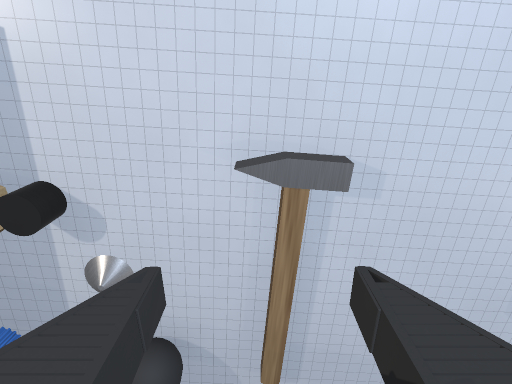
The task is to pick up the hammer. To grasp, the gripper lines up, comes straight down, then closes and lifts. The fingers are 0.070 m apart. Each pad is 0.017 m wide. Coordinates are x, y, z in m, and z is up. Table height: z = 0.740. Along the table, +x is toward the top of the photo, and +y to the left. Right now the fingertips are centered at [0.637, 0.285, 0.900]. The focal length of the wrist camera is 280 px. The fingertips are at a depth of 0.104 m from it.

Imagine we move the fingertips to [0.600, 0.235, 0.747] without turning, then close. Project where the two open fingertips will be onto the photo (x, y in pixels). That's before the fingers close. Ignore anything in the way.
[273, 207] and [349, 206]

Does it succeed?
Yes

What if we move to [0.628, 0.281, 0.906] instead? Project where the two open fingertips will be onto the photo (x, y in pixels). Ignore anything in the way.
[172, 315] and [364, 315]

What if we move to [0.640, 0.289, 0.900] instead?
[152, 277] and [342, 277]
